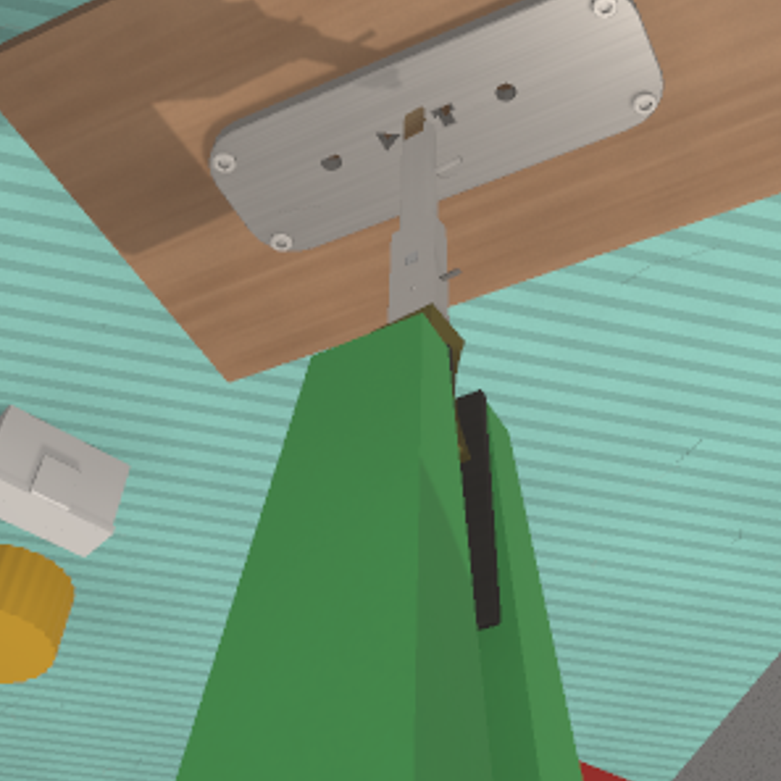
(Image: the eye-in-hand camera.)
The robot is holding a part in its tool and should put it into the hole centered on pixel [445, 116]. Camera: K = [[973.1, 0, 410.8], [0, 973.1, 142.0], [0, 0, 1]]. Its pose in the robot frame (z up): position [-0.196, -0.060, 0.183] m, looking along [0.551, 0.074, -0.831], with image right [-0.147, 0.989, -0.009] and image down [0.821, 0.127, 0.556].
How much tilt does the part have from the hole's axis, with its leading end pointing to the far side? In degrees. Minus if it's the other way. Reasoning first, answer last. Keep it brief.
Leading end at [419, 117]
50 mm back along its center line: [418, 295]
If it were straight, that would be at [418, 295]
The difference has a component of 0.3 px to the near side
At about 4.95 px/mm, that's 0.3 / 4.95 = 0.1 mm
Its back end leans asin(0.1 / 50) = 0° that way
Answer: 0
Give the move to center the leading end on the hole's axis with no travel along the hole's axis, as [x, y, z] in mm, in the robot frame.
[6.3, 6.5, 0.0]
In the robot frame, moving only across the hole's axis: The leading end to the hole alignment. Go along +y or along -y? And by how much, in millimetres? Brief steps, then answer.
Move right ≈ 5.3 mm, along [-0.17, 0.98, 0.00]
Move to the far side ≈ 7.3 mm, along [0.98, 0.17, 0.00]
y: 5.3 × 0.98 + 7.3 × 0.17 = 6.4 mm
Answer: 6.4 mm +y
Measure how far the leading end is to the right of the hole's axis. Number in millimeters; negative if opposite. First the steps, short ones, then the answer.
Leading end at [419, 117], hole at [445, 116]
Gap along the axis ≈ 11.9 mm
Pushed straight in, it lands at [419, 86]
Its miss has a component of 26.0 px left
Scale that way ≈ 4.87 px/mm
Offset = 26.0 / 4.87 = 5.3 mm
Answer: -5.3
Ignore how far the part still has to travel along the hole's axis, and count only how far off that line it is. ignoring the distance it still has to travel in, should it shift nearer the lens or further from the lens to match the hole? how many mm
further from the lens, 7.3 mm
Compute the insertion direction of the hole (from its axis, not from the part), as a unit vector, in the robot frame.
[0.00, 0.00, -1.00]
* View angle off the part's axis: 32°
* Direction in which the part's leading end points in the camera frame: [0.01, -0.56, 0.83]
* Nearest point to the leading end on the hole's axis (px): [446, 148]
